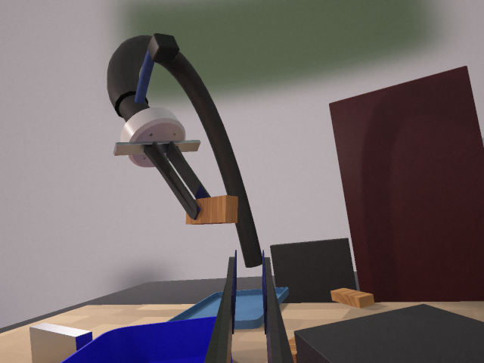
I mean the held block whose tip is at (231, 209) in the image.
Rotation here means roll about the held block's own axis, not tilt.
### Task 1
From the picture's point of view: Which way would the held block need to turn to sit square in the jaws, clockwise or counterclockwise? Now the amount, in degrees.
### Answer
13° counterclockwise

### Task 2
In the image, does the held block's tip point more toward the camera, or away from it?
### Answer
toward

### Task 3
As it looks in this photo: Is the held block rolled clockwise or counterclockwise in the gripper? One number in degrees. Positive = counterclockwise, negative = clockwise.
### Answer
-13
